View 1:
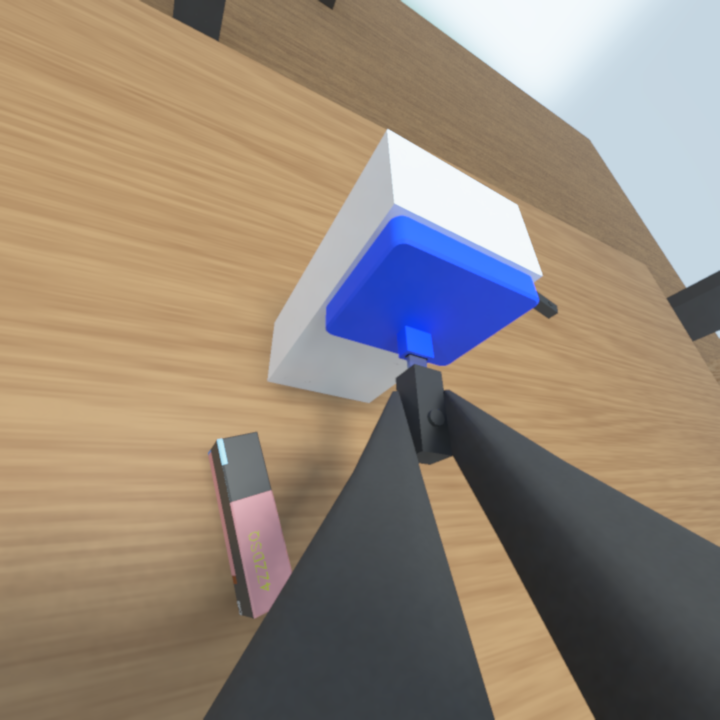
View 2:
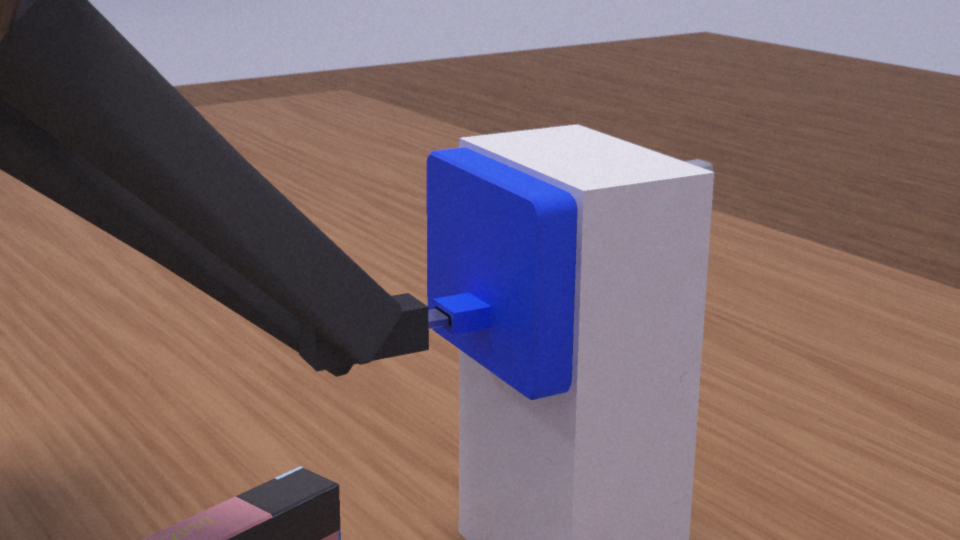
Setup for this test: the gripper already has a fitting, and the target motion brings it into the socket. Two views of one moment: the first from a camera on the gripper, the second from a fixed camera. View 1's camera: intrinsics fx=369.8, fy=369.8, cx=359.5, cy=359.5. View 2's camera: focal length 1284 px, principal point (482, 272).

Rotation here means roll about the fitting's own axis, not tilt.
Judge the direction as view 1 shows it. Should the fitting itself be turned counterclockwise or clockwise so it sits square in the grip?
counterclockwise

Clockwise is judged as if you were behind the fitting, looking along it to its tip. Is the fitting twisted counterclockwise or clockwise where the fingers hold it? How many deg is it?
clockwise, 30°

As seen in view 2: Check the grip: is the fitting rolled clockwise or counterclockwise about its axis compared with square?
clockwise
